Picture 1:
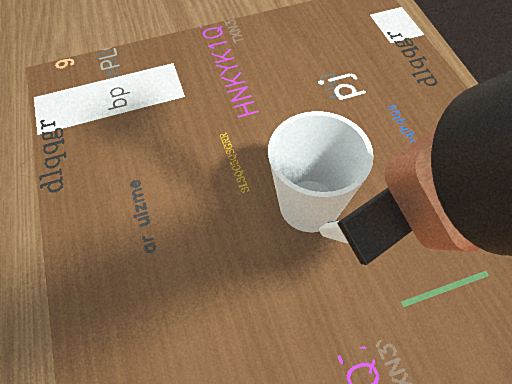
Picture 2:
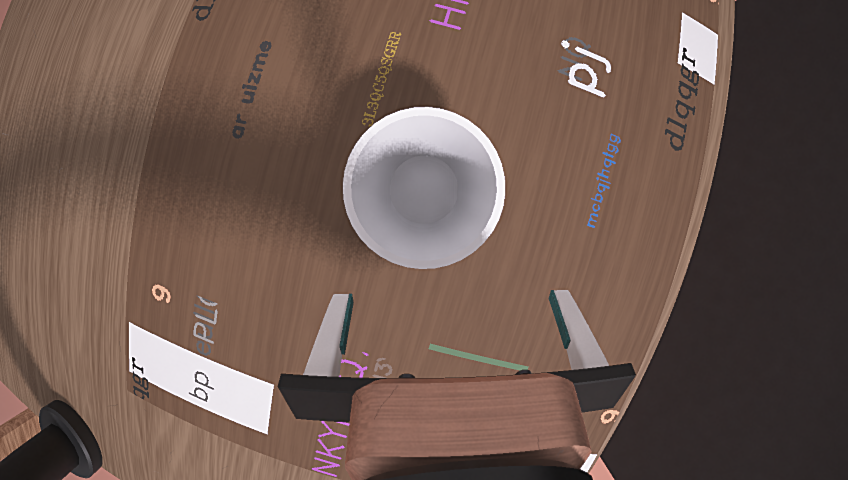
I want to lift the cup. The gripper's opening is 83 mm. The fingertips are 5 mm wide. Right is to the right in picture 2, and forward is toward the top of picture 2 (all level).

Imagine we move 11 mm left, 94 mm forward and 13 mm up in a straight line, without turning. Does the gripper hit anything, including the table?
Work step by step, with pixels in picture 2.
Path of the gripper's tip: (453, 297) to (425, 57)
Height above the table: 75 mm to 89 mm
Nothing is in the way.
Answer: No
